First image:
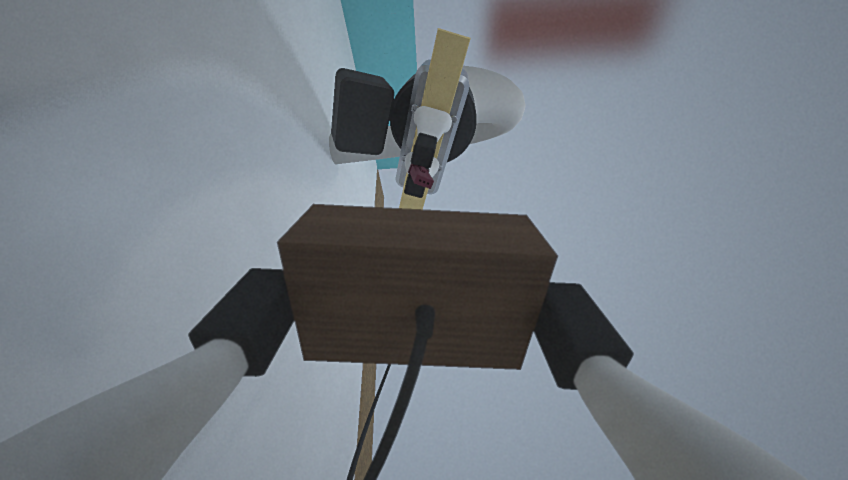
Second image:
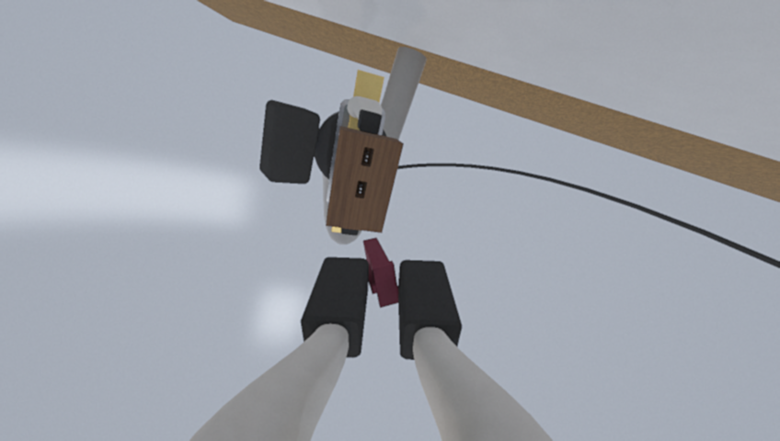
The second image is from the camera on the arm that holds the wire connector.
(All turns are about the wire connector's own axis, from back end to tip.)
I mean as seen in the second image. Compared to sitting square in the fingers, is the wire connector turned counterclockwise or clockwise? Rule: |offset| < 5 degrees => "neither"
counterclockwise
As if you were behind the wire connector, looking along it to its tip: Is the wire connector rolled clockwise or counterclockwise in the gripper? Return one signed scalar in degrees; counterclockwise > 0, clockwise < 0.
+11
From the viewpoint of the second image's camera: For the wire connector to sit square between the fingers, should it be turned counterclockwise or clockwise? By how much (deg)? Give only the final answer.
clockwise, 11 degrees
